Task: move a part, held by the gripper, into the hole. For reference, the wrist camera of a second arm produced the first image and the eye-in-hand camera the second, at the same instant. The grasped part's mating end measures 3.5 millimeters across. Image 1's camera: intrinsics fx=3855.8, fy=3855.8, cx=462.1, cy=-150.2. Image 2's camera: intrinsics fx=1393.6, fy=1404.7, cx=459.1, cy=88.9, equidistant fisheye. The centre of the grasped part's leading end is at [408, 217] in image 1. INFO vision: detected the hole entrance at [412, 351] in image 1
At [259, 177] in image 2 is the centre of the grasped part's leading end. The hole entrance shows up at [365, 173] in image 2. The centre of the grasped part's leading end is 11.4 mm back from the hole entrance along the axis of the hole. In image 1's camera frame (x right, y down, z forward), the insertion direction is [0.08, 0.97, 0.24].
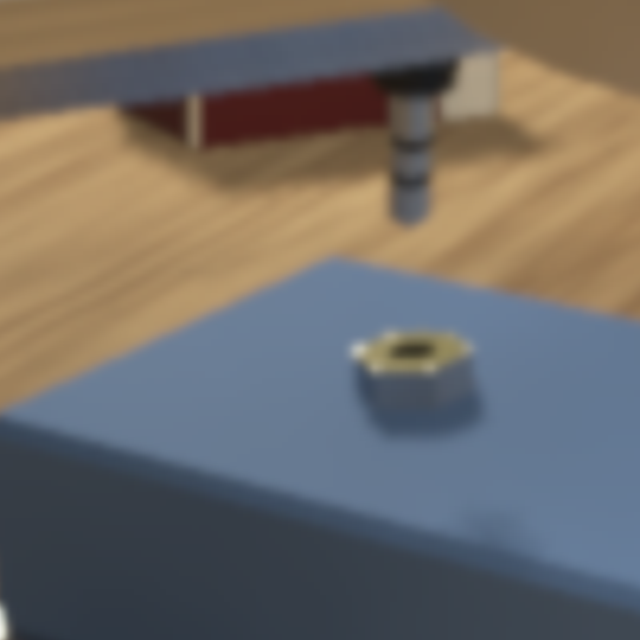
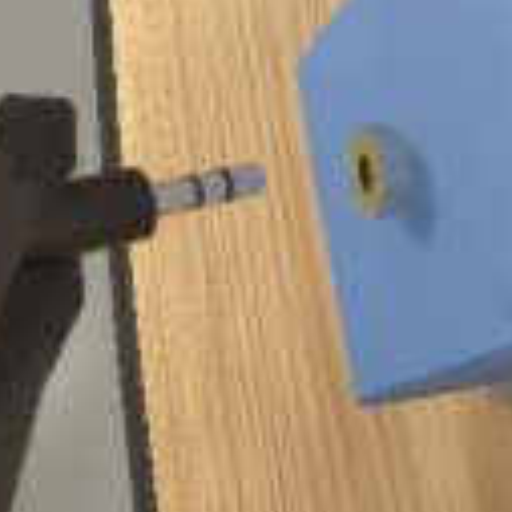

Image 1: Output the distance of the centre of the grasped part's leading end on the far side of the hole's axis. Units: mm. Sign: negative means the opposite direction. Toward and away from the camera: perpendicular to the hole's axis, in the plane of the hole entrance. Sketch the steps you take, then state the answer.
Image 1: tip at [408, 217], hole at [412, 351]
Image 2: tip at [259, 177], hole at [365, 173]
Let g be the gap along the axis, d the offset away from image 1's camera, and s the offset to the right in image 1
s ≈ 0.7 mm
In image 1 it looks 10.8 mm out along the axis: 0.93 g + 0.36 d = 10.8
In image 2 it looks -0.8 mm across the axis (down is positive): -0.58 d - 0.82 s = -0.8
Solving: g = 11.5 mm, d = 0.4 mm
=> 0.4
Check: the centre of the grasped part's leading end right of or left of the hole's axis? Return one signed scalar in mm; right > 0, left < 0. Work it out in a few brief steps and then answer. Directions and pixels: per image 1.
Tip at [408, 217], hole at [412, 351]
Gap along the axis ≈ 11.4 mm
Pushed straight in, it lands at [420, 348]
Its miss has a component of 8.0 px right
Scale that way ≈ 12.18 px/mm
Offset = 8.0 / 12.18 = 0.7 mm
=> 0.7
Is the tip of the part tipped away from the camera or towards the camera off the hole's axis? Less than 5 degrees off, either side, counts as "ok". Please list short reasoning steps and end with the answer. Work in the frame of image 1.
If it were straight, the part would be seen about 71° from end-on
It's seen about 54° from end-on
Its rear end leans 71 - 54 = 17° towards the camera, so its tip points away from the camera
=> Away
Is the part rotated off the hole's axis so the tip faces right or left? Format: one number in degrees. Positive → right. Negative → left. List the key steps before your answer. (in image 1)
Tip at [408, 217]
10 mm back along its center line: [412, 116]
If it were straight, that would be at [398, 100]
The difference has a component of 12.7 px right
At about 12.42 px/mm, that's 12.7 / 12.42 = 1.0 mm
Its rear end leans asin(1.0 / 10) = 6° that way, so its tip points left
=> -6
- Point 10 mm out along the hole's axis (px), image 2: [273, 183]
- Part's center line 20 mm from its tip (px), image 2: [84, 214]
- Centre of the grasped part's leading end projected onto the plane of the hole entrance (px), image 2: [364, 165]
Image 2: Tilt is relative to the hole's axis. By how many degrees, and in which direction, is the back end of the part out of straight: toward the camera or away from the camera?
17°, toward the camera
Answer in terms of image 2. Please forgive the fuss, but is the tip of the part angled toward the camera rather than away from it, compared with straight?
No
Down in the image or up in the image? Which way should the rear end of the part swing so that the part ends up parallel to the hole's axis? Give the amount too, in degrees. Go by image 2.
Up, 5 degrees
